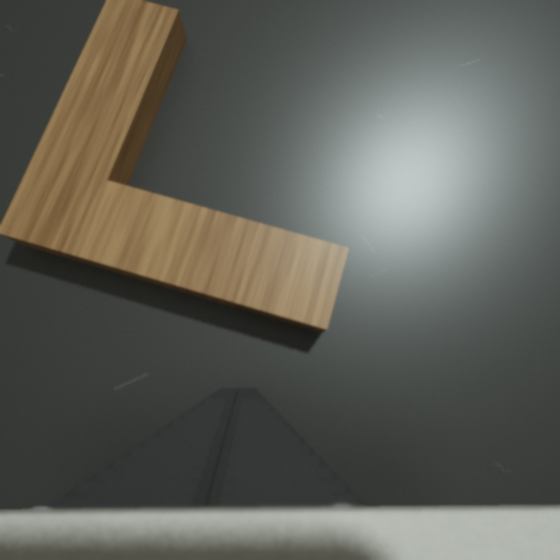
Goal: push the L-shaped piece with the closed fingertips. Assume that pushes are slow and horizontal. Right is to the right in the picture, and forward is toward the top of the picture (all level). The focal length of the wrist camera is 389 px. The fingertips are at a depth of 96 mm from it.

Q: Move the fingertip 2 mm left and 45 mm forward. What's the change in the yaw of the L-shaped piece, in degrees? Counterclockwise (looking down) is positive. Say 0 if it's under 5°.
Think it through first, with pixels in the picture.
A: The push goes from (238, 407) to (233, 236).
In the picture, it goes mostly up.
The center of mass is at (152, 183).
The push's line passes right of the center of mass.
Pushing up, right of the center of mass, turns it counterclockwise.
Answer: 19
